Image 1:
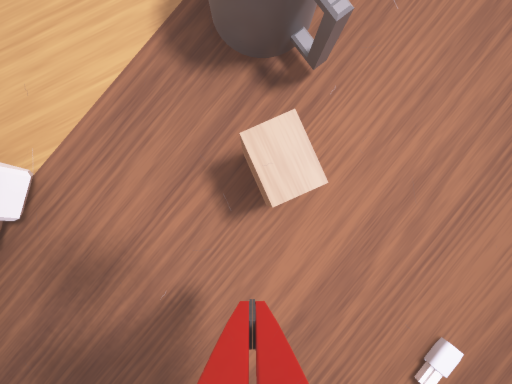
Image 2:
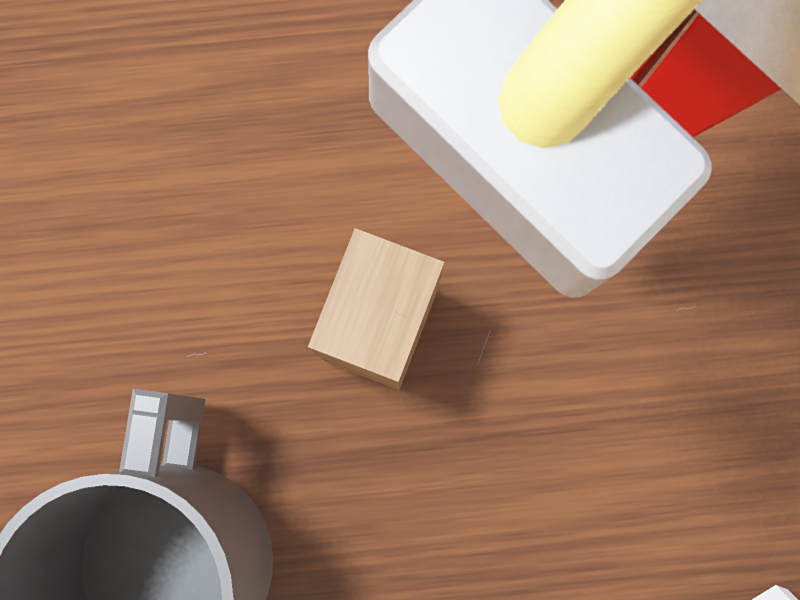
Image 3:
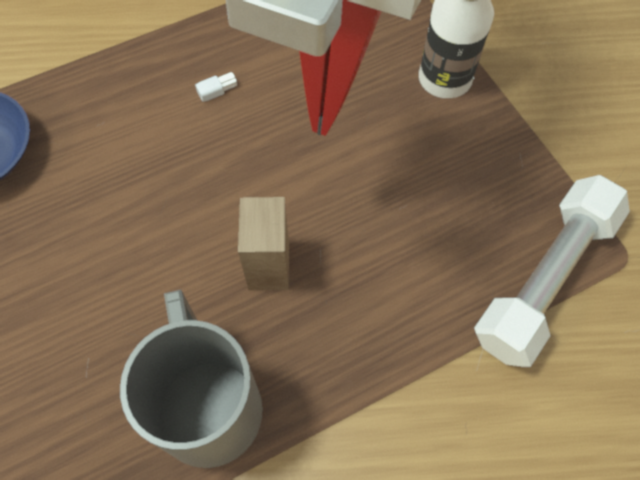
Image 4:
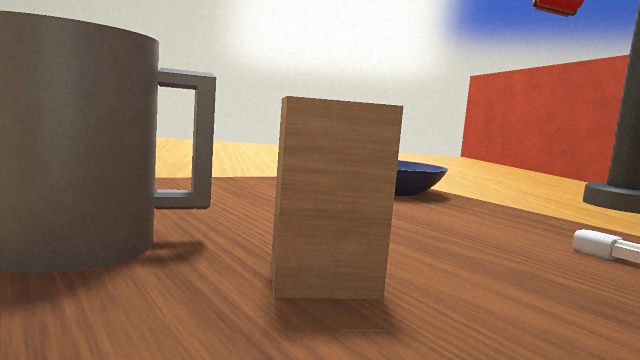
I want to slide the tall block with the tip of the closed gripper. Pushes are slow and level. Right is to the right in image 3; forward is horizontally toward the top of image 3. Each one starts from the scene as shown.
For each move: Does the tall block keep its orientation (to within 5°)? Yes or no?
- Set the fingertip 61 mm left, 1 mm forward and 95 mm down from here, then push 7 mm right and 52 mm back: No
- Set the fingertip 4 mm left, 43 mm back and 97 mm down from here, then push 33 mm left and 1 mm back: No
